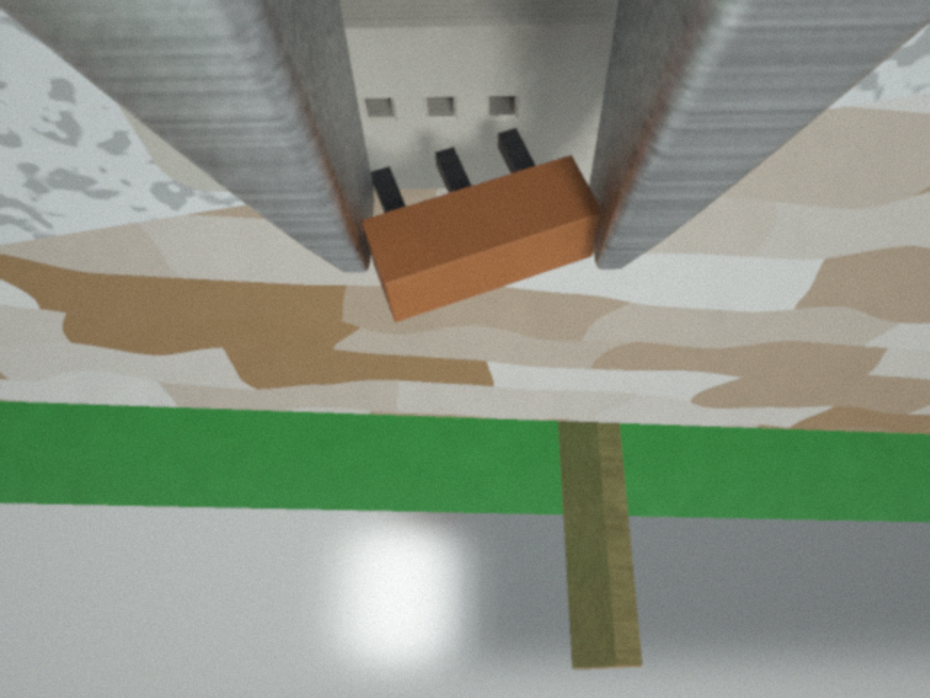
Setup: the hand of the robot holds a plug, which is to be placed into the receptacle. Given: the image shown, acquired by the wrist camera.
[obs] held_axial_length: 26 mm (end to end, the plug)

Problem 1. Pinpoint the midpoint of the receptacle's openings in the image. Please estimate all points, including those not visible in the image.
(440, 109)
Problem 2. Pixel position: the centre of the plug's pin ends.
(444, 156)
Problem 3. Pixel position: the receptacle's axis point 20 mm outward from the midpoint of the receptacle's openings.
(438, 193)
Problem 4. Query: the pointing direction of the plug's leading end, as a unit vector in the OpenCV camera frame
[-0.35, -0.85, 0.40]
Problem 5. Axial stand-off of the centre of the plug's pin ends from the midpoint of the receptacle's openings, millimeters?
15 mm
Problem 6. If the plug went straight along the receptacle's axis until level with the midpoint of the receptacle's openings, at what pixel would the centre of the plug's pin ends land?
(445, 92)
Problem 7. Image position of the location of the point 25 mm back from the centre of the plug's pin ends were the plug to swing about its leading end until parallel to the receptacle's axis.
(443, 275)
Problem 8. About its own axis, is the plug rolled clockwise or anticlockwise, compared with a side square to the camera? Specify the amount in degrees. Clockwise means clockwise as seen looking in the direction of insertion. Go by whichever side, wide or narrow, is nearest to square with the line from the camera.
clockwise, 13°
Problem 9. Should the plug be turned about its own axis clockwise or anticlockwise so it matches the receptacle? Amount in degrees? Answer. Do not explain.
0°
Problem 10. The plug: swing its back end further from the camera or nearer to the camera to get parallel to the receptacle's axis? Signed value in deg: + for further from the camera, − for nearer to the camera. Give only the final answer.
2
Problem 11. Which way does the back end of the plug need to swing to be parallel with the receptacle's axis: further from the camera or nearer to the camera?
further
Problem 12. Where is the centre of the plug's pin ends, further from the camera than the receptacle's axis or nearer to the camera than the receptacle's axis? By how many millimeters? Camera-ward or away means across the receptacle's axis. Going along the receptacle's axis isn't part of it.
nearer, 5 mm
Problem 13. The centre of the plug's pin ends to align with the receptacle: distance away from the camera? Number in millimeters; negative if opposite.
5
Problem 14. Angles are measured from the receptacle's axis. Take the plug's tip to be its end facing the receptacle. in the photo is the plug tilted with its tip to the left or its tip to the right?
left
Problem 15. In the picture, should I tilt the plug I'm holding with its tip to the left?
No
